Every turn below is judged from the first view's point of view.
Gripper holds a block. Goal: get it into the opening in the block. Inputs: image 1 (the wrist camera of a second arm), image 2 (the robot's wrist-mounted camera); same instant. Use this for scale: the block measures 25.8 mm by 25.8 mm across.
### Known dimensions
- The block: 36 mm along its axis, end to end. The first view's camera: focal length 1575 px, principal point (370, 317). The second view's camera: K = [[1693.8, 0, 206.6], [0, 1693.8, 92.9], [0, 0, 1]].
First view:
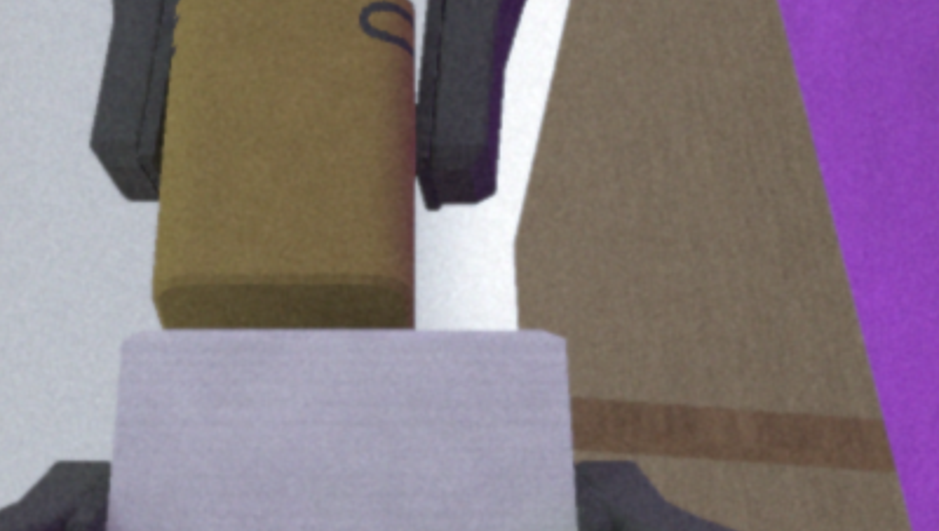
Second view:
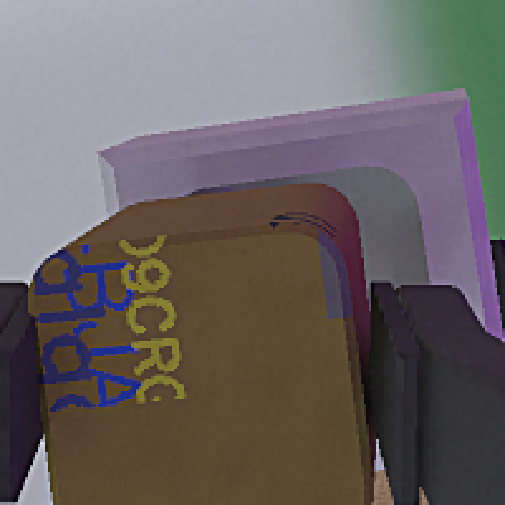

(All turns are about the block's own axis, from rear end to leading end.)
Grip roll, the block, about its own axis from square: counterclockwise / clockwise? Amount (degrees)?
clockwise, 7 degrees
